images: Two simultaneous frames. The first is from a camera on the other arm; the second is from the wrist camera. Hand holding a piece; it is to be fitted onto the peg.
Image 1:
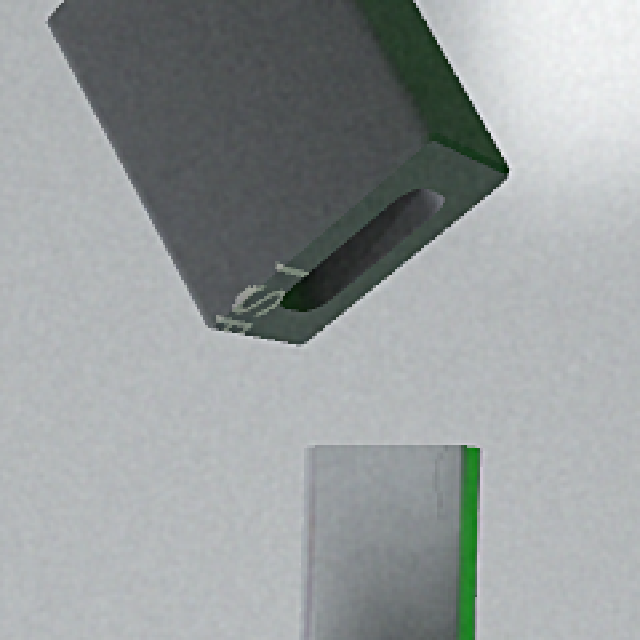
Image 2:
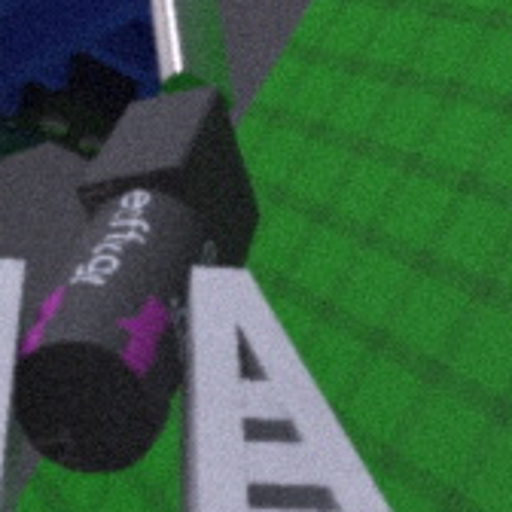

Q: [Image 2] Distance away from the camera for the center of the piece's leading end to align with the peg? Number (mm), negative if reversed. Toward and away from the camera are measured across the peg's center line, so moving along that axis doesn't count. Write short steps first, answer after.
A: Image 2: leading end at (195,160), peg at (197,95)
Image 1: leading end at (360,252), peg at (392,452)
Let g be the gap along the axis, d the offset away from image 2's camera, and s the offset to the right in image 2
s ≈ -1.3 mm
In image 2 it looks 6.9 mm out along the axis: 0.73 g + 0.68 d = 6.9
In image 1 it looks 10.6 mm out along the axis: 0.98 g + 0.13 d - 0.14 s = 10.6
Solving: g = 10.8 mm, d = -1.5 mm
Answer: 1.5

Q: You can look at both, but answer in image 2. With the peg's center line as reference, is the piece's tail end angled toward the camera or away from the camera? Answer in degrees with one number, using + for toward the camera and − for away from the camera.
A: 27

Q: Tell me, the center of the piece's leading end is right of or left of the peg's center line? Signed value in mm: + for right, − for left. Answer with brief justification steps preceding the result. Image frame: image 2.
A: Leading end at (195,160), peg at (197,95)
Gap along the axis ≈ 10.8 mm
Pushed straight on, it lands at (185,87)
Its miss has a component of 11.7 px left
Scale that way ≈ 8.84 px/mm
Offset = 11.7 / 8.84 = 1.3 mm
Answer: -1.3

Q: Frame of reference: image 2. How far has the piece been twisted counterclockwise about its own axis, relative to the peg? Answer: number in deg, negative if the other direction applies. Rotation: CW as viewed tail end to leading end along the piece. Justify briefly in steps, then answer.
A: Across its leading end, its midline runs from (150,169) to (241,151)
Matched to the peg, that would run from (160,187) to (230,133)
So it's rolled about 25° clockwise
Answer: -25

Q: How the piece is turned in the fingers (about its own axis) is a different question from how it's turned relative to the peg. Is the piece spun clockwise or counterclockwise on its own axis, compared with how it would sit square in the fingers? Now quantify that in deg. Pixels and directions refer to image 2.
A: 21° counterclockwise
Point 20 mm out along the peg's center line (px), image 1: (403,82)
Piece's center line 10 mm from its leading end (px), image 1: (277,101)
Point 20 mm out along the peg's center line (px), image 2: (218,236)
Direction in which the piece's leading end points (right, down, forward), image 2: [0.25, -0.36, 0.90]
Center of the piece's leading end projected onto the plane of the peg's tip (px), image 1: (354,452)
